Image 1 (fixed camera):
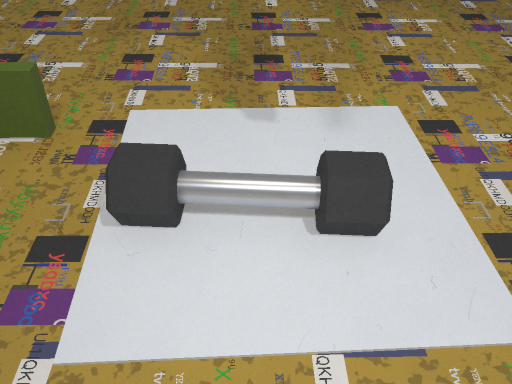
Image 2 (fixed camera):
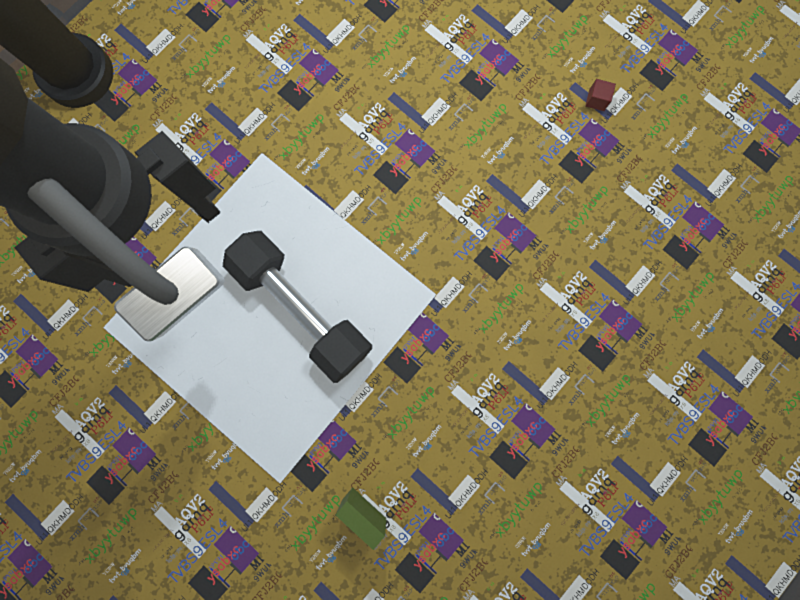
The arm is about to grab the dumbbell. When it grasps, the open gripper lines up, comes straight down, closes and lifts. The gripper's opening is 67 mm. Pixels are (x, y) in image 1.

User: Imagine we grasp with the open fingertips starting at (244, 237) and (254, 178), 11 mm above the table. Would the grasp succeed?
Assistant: Yes
